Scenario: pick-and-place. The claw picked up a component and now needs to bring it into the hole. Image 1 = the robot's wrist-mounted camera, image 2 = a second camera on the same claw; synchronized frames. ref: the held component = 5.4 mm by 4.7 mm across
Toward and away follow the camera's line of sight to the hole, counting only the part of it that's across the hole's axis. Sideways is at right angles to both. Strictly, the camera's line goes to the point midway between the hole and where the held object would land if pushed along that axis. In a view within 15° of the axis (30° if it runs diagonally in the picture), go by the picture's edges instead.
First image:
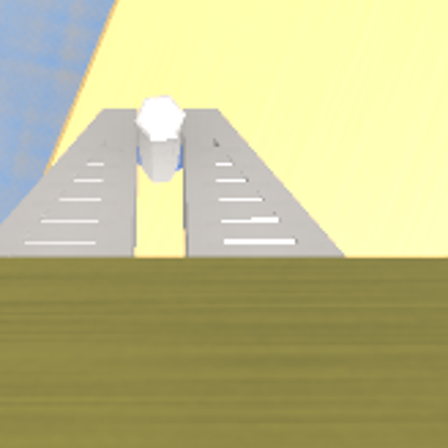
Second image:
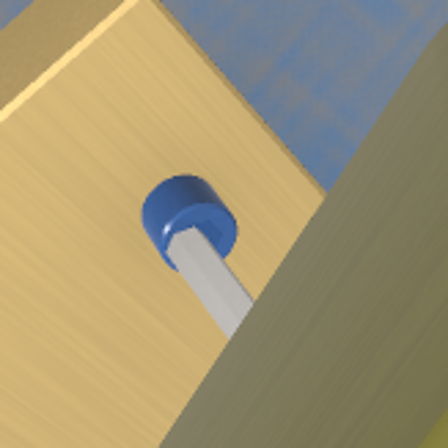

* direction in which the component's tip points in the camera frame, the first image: [-0.02, 0.21, 0.98]
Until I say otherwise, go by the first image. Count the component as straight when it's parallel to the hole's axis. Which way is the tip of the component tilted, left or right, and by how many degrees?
Left, 3 degrees
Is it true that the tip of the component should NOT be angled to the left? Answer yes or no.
yes
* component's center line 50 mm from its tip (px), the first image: (160, 121)
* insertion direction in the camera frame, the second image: [-0.44, -0.56, 0.70]
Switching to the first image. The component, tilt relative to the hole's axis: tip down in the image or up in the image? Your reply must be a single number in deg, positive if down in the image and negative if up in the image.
+8
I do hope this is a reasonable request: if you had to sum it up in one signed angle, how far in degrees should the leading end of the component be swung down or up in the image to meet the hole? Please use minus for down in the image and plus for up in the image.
+8°
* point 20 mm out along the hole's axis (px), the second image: (262, 330)
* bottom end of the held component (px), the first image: (160, 166)
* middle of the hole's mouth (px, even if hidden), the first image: (162, 140)
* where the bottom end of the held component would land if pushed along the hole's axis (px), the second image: (176, 230)
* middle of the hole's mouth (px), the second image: (200, 240)
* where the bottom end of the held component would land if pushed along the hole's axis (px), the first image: (161, 165)
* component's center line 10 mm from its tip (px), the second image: (222, 293)
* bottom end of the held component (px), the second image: (184, 243)
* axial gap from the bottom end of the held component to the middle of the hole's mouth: 3.0 mm
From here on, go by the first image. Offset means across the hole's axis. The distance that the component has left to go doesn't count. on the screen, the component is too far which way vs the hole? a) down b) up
a
